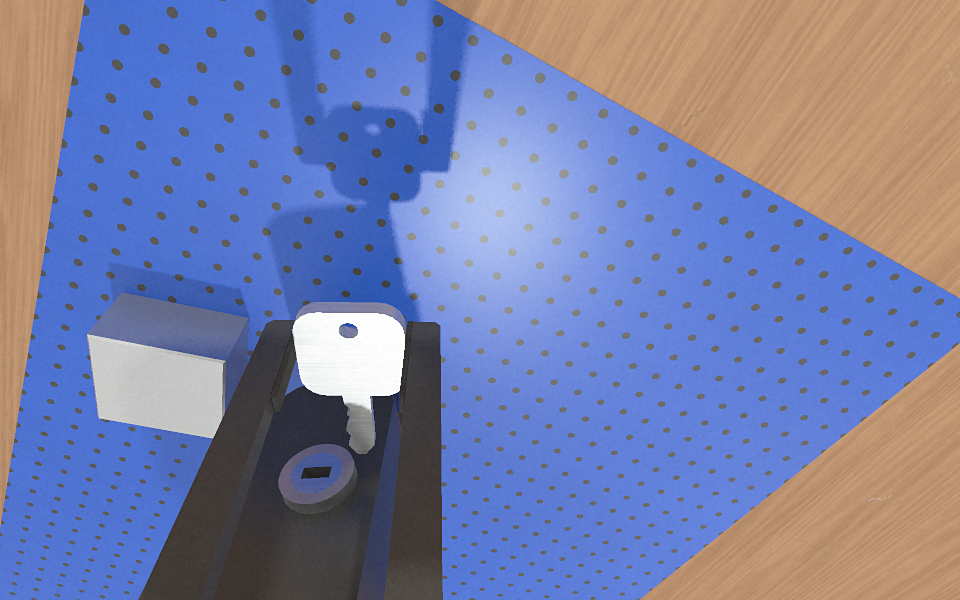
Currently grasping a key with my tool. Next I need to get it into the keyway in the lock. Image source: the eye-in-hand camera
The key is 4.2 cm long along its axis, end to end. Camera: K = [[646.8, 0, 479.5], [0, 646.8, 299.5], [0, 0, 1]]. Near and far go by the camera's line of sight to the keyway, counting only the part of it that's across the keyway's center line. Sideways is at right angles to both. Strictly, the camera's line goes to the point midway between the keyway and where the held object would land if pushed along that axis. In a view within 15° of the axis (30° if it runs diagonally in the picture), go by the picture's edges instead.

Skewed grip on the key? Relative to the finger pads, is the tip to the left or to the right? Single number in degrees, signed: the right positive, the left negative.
0
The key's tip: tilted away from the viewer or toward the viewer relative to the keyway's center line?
away
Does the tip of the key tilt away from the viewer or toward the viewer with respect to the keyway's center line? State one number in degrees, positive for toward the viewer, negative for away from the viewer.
-4
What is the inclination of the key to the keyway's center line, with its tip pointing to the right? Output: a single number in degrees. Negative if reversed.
-7
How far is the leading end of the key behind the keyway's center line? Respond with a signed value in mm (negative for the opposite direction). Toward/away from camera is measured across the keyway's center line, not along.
0.0
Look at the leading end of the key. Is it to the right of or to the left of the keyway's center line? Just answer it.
right
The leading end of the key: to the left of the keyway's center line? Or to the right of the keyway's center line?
right
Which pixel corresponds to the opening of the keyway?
[316, 472]
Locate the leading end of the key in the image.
[362, 449]
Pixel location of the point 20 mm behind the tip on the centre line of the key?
[356, 387]
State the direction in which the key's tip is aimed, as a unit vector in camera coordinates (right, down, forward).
[-0.03, 0.81, 0.58]
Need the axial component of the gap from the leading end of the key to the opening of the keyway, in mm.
1.4 mm
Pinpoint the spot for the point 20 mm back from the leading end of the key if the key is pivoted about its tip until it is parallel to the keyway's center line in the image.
[343, 387]
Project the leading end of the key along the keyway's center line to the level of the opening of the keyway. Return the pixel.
[364, 453]
